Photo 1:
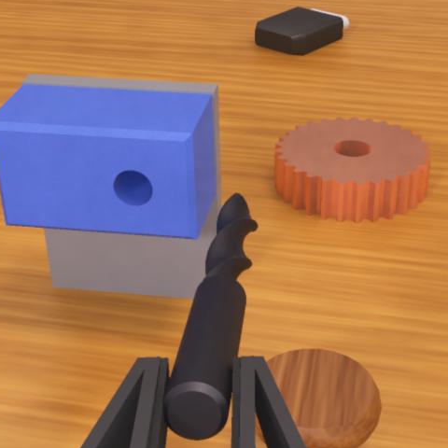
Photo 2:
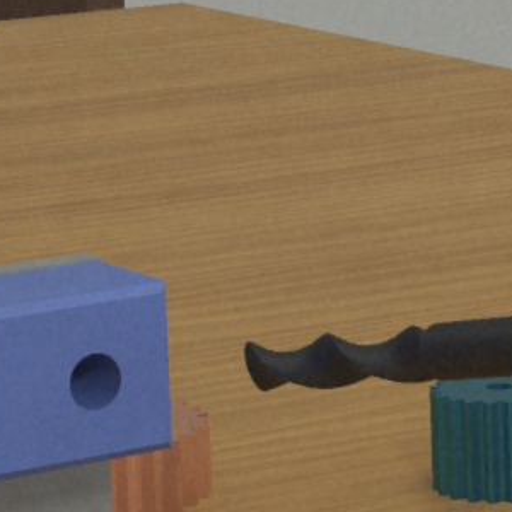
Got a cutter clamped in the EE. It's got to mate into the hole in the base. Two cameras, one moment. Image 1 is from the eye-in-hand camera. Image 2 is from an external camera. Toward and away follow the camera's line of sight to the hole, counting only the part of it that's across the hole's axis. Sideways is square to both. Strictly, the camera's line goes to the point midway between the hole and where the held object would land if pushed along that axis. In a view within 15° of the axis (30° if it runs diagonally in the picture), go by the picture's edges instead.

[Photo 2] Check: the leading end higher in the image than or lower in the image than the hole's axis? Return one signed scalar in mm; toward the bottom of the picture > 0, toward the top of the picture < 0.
-12.0
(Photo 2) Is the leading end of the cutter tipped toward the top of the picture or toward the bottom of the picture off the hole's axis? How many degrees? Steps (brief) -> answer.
Leading end at (257, 366)
50 mm back along its center line: (427, 352)
If it were straight, that would be at (409, 416)
The difference has a component of 66.3 px toward the top of the picture
At about 5.99 px/mm, that's 66.3 / 5.99 = 11.1 mm
Its back end leans asin(11.1 / 50) = 13° that way, so its leading end points toward the bottom of the picture
Answer: 13 deg down
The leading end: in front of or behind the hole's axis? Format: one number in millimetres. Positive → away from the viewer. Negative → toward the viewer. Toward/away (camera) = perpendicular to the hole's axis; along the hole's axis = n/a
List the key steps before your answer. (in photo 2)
Photo 2: leading end at (257, 366), hole at (95, 381)
Photo 1: leading end at (240, 211), hole at (133, 188)
Let g be the gap along the axis, d the offset away from photo 2's camera, and s the offset downward in photo 2
s ≈ -12.0 mm
In photo 2 it looks 26.2 mm out along the axis: 0.5 g + 0.86 d + 0.02 s = 26.2
In photo 1 it looks 25.4 mm across the axis (right is positive): 1.0 d + 0.08 s = 25.4
Solving: g = 7.5 mm, d = 26.4 mm
Answer: +26.4
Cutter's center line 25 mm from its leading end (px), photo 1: (232, 246)
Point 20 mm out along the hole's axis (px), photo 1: (110, 227)
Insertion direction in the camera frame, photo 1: [0.15, -0.53, 0.83]
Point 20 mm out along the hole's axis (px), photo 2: (150, 401)
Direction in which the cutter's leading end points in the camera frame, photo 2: [-0.61, 0.15, 0.77]
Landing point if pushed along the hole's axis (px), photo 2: (236, 359)
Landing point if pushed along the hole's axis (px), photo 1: (245, 197)
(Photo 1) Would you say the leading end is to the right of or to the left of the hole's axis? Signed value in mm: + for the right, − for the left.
+26.7
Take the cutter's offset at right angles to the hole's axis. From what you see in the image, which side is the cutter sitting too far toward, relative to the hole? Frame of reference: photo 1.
The right
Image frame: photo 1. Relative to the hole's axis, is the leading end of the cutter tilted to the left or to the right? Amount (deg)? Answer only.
0 deg
